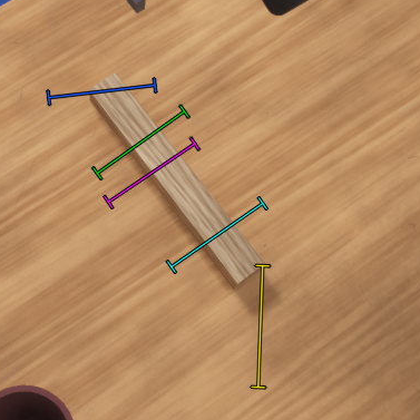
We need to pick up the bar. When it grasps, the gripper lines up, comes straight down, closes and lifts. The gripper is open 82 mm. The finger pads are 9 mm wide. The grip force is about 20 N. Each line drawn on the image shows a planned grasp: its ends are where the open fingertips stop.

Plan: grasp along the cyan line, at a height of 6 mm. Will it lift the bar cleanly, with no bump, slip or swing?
Yes
